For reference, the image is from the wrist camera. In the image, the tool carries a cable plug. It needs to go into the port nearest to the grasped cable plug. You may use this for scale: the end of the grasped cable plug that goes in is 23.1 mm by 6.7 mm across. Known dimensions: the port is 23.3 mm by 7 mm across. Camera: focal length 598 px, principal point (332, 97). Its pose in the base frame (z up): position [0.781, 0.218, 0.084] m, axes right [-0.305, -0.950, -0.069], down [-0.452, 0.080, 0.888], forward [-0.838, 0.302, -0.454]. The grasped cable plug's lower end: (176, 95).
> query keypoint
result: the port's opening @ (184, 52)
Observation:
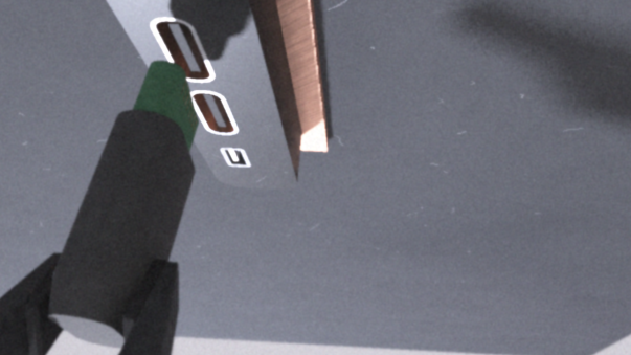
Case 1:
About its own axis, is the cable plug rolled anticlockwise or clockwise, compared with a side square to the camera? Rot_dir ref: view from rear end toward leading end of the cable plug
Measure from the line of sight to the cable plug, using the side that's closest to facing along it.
anticlockwise
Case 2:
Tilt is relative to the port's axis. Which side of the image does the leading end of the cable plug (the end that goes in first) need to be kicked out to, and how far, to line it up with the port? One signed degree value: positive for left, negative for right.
6.1°
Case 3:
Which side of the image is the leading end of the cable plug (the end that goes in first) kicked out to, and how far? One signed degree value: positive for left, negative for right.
-6.1°
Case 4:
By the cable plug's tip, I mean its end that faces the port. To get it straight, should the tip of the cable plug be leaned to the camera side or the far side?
Lean it 5.4° to the camera side.
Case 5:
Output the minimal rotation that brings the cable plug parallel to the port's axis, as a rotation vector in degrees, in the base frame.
[2, -8, 0]
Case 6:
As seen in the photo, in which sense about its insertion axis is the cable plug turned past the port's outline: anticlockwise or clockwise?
clockwise
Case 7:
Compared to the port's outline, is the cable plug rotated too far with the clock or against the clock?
with
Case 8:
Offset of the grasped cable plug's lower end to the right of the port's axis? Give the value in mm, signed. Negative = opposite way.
0.1
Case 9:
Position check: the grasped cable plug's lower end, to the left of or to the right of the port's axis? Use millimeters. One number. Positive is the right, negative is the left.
0.1
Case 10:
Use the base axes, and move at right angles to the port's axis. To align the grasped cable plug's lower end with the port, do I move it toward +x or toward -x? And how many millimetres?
0.0 mm
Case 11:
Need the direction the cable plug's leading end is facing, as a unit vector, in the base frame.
[-0.14, -0.03, -0.99]
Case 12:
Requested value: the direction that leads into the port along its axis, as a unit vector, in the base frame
[0.00, 0.00, -1.00]
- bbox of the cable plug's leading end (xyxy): [150, 59, 198, 125]
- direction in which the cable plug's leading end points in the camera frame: [0.14, -0.82, 0.56]
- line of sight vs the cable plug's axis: 59.6°
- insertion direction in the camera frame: [0.07, -0.89, 0.45]
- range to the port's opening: 12.8 cm
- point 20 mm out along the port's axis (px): (165, 141)
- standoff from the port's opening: 9.9 mm
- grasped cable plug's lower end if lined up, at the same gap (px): (175, 94)
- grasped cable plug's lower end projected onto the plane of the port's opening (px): (185, 52)
